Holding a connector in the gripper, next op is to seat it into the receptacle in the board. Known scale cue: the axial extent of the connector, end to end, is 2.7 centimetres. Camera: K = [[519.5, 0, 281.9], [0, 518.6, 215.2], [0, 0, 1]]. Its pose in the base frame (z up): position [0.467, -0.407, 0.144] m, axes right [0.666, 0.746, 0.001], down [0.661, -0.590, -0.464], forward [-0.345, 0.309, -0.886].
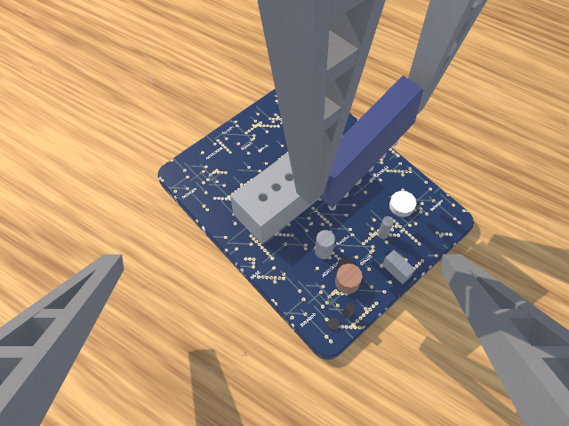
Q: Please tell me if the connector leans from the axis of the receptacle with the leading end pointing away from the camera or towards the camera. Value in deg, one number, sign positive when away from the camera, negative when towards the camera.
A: 10.0

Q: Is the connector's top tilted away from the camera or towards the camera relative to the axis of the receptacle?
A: towards

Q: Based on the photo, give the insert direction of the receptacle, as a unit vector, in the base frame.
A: [0.00, 0.00, -1.00]

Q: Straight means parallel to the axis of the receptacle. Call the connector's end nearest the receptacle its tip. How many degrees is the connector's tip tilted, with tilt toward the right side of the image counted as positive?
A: 4.8°

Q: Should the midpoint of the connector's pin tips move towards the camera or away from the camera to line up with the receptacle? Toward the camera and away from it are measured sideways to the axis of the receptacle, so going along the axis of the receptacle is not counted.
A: away

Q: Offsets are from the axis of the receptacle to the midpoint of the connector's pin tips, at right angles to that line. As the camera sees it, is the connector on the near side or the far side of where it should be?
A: the near side

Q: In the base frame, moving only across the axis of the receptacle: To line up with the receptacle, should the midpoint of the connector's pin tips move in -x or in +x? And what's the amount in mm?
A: -x, 16 mm

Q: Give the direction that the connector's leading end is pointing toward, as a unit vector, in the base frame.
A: [-0.04, 0.19, -0.98]

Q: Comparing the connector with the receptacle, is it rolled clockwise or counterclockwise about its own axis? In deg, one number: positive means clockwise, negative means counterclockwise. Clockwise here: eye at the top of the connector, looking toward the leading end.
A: -3.7

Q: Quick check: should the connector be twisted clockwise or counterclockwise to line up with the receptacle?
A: clockwise
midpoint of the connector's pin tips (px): (363, 174)
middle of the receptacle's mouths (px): (296, 171)
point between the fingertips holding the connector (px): (363, 148)
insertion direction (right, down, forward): [0.00, 0.46, 0.89]
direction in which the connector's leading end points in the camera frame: [0.11, 0.32, 0.94]
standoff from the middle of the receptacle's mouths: 7 mm
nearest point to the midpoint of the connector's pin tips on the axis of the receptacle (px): (296, 157)
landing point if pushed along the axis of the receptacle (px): (359, 188)
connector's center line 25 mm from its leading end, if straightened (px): (378, 117)
